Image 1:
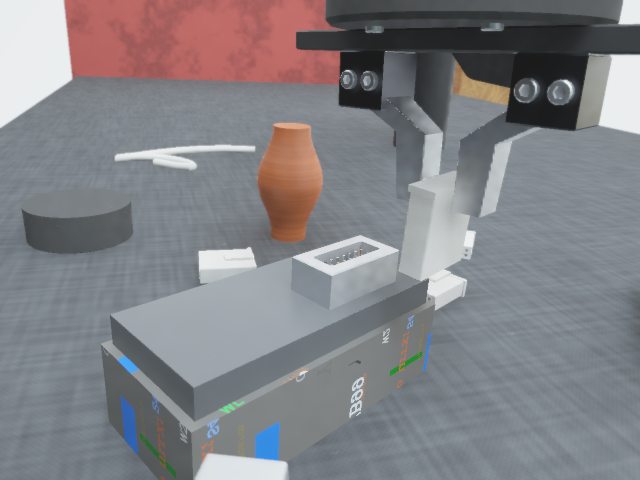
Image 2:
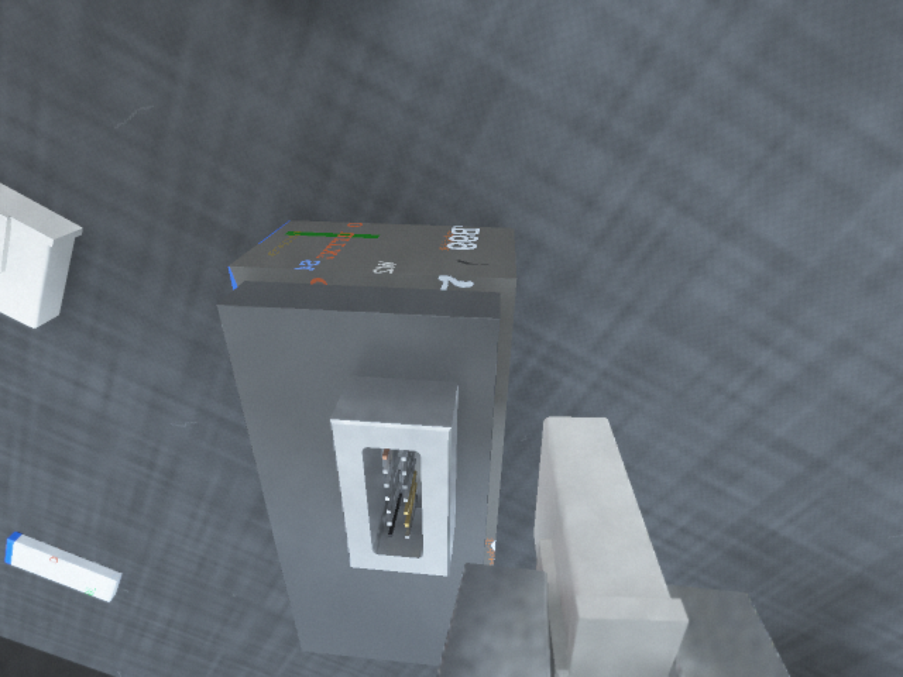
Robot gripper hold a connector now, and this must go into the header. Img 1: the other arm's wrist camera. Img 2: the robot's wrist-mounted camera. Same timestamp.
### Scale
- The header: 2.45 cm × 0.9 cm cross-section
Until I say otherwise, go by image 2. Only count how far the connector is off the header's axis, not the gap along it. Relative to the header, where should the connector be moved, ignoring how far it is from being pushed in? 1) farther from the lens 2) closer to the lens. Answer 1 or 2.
1

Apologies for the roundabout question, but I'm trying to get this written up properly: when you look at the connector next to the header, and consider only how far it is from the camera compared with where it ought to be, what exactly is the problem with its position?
It's too close to the camera
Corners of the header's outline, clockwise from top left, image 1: [311, 257], [361, 241], [380, 248], [331, 266]
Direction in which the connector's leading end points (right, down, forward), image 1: [-0.08, 0.91, 0.40]
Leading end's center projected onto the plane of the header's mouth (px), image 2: [566, 472]

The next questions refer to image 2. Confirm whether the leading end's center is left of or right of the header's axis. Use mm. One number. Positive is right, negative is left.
26
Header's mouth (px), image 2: [394, 506]
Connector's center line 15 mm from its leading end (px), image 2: [587, 574]
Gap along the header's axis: 2 mm
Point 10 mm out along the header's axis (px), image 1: [349, 224]
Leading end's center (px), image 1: [430, 265]
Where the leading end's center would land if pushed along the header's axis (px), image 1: [429, 270]
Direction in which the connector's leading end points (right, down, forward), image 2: [0.05, -0.51, 0.86]

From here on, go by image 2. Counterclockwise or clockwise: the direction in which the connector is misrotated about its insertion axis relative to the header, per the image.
counterclockwise

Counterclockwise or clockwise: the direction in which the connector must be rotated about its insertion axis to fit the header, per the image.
clockwise
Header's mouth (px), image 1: [347, 252]
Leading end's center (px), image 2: [567, 480]
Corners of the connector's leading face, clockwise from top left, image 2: [543, 415], [608, 416], [588, 536], [533, 535]
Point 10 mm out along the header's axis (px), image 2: [381, 559]
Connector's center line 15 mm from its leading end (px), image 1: [438, 221]
